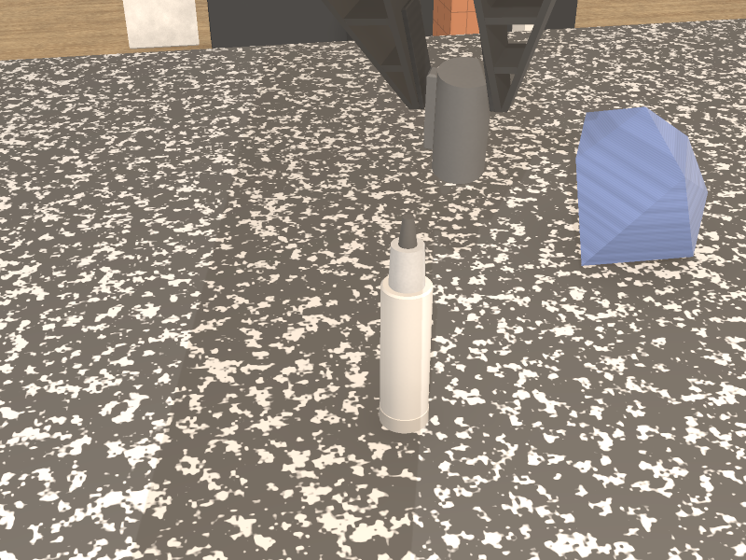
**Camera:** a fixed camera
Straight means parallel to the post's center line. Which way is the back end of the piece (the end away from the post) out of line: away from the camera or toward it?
Toward it
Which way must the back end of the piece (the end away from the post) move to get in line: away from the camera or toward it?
Away from the camera
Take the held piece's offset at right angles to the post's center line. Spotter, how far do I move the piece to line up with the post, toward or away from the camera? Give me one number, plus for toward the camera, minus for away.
-6.1 mm
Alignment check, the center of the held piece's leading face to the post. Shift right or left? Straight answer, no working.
Left
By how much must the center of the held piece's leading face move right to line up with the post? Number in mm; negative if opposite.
-12.9
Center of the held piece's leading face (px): (457, 168)
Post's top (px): (408, 216)
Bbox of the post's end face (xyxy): [402, 214, 414, 219]
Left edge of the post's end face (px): (402, 216)
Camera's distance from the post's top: 25.4 cm
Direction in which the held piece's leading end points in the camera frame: [0.00, 0.71, 0.71]
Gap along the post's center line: 17.9 mm
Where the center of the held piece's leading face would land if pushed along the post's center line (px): (454, 228)
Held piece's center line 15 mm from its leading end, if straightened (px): (460, 114)
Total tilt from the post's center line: 13 deg
